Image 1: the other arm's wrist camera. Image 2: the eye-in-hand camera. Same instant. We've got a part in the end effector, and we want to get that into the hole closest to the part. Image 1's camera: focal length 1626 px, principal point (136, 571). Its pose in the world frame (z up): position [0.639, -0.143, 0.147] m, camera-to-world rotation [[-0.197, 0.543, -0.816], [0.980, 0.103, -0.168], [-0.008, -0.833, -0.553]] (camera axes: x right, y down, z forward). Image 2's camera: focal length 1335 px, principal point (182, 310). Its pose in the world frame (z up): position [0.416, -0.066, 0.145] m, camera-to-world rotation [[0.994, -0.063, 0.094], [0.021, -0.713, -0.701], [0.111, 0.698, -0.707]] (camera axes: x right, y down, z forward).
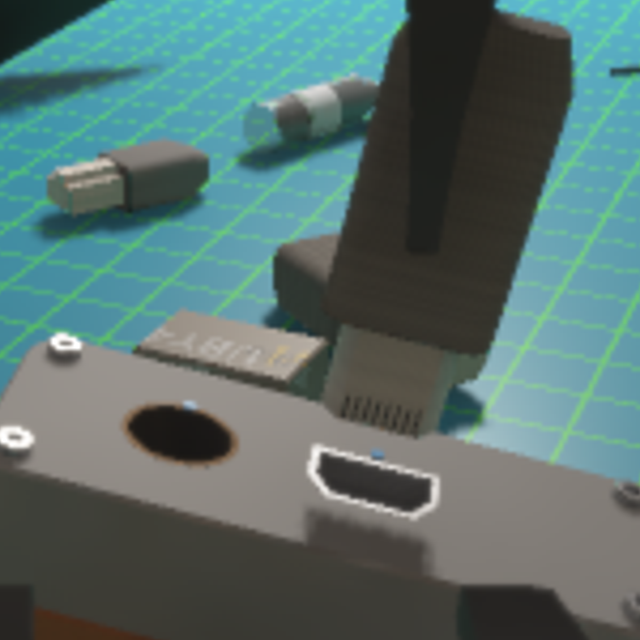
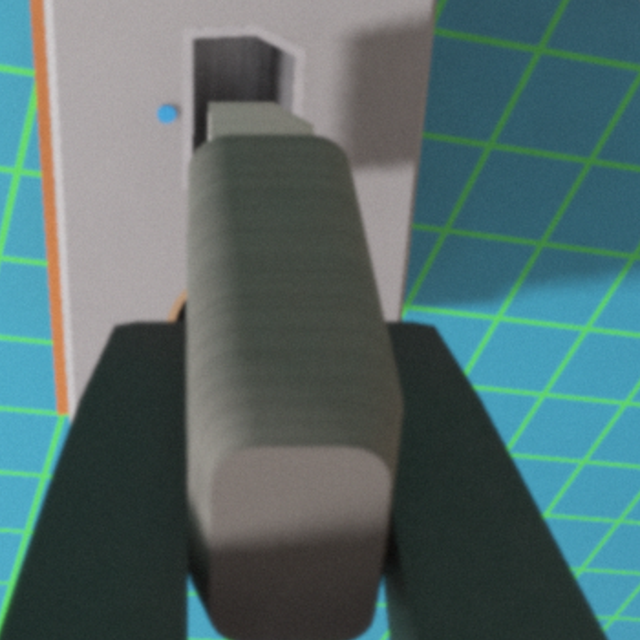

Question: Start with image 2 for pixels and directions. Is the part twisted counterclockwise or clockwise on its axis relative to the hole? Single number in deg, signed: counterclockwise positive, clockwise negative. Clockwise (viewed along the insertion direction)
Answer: 0

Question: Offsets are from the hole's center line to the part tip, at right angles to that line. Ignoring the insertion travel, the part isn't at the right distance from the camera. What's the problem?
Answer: It's too far from the camera.

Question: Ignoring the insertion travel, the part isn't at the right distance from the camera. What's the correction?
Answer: Bring it closer to the camera.
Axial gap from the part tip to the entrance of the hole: 11 mm
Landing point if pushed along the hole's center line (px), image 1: (358, 480)
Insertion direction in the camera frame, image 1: [-0.18, 0.80, 0.57]
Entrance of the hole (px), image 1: (373, 484)
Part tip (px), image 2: (258, 174)
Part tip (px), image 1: (378, 415)
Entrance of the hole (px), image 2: (242, 109)
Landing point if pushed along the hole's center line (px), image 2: (242, 127)
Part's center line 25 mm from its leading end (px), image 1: (429, 243)
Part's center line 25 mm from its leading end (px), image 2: (272, 311)

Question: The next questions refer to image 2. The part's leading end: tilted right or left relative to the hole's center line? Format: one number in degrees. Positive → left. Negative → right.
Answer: -6

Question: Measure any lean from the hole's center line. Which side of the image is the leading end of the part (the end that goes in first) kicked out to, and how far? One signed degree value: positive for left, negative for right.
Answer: -6°
